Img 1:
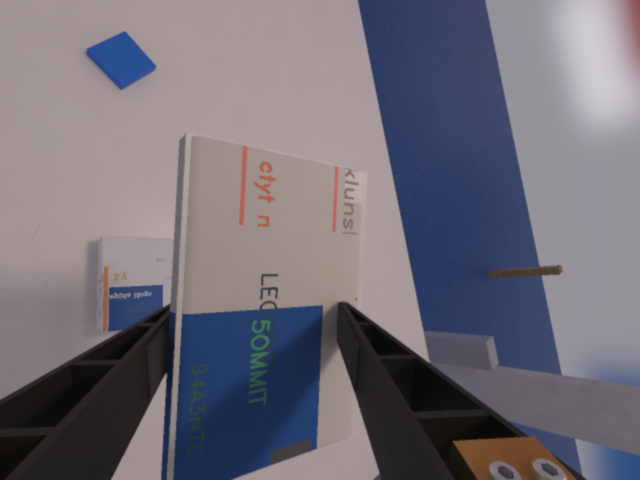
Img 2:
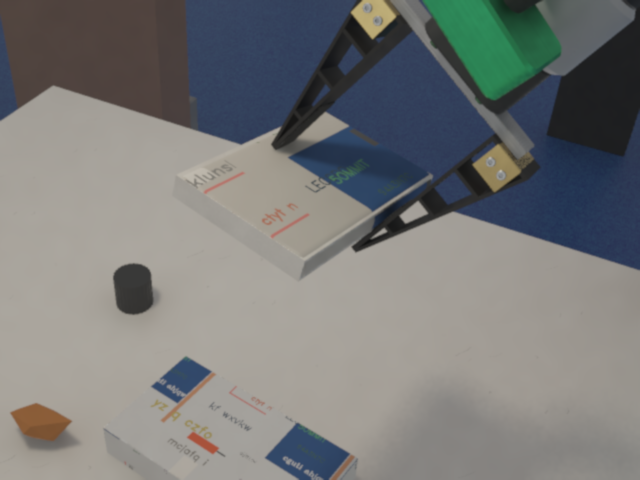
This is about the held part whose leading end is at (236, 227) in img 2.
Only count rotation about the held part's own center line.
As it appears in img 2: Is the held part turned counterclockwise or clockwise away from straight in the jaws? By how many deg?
Counterclockwise, 25°
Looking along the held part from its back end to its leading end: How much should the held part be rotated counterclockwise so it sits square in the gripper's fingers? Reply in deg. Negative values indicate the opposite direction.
25
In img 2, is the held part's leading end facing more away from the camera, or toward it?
Toward
